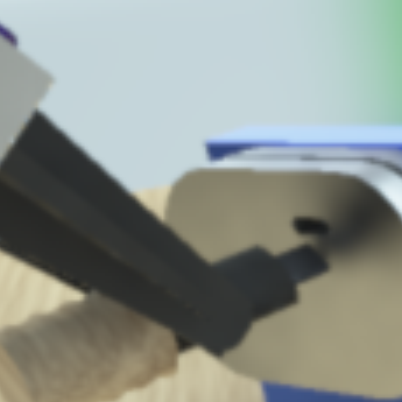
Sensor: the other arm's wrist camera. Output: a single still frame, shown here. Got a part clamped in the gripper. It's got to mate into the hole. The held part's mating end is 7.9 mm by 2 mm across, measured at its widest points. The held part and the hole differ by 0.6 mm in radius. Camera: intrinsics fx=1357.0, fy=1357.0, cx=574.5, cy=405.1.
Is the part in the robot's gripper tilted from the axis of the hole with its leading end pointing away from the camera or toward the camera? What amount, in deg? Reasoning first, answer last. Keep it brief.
If it were straight, the part would be seen about 48° from end-on
It's seen about 62° from end-on
Its rear end leans 62 - 48 = 14° away from the camera, so its leading end points toward the camera
Answer: toward, 14°
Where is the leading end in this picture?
(318, 256)
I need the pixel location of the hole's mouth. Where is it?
(310, 226)
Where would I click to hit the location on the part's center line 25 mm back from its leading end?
(201, 305)
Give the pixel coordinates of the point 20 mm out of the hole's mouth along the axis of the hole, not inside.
(231, 260)
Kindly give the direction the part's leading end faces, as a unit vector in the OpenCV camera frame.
[0.72, -0.40, 0.57]
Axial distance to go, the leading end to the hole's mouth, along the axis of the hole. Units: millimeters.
1.1 mm
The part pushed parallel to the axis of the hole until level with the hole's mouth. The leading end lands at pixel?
(323, 255)
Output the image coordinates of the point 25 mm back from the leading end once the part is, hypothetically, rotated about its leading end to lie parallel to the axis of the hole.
(219, 301)
